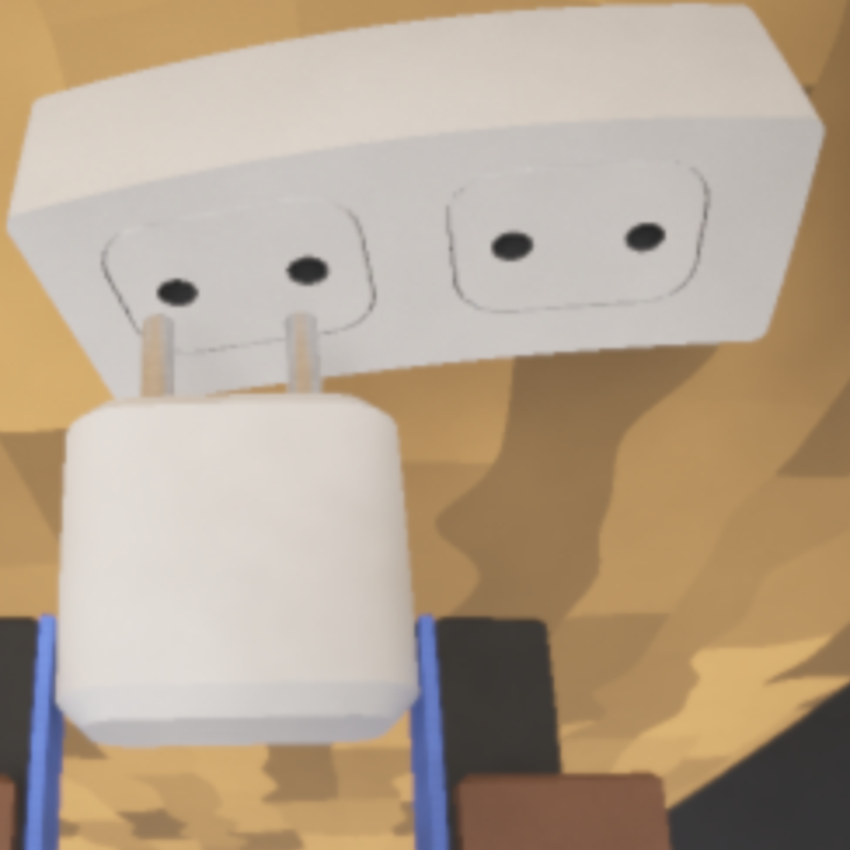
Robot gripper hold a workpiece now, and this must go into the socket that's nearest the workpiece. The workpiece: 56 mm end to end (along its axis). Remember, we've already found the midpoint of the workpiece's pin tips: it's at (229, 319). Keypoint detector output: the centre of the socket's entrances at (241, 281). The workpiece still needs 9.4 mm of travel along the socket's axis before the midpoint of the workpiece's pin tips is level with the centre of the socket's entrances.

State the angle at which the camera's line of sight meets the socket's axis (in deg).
47
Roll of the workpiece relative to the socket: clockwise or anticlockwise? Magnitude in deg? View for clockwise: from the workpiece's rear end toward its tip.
14° clockwise
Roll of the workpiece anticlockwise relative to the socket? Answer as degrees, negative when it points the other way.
-14
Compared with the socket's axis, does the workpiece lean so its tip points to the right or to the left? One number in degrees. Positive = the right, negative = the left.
-1
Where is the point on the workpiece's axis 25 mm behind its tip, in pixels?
(233, 483)
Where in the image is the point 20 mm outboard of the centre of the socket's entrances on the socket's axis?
(242, 393)
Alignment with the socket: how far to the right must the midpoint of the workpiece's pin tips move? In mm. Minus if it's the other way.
2
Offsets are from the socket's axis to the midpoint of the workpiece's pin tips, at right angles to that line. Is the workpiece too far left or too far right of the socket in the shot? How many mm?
Left, 2 mm
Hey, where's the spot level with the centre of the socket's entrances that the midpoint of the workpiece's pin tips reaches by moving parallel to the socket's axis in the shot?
(229, 269)
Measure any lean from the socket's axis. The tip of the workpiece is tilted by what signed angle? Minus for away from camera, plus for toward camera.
+5°
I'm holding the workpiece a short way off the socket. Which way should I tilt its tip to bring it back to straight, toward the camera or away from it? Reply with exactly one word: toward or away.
away
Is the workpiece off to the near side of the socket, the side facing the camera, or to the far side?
near
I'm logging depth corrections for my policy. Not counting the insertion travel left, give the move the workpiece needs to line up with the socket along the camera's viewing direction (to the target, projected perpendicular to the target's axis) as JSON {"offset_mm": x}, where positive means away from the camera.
{"offset_mm": 3}
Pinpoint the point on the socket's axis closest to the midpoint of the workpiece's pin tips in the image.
(242, 331)
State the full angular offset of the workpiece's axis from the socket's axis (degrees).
5
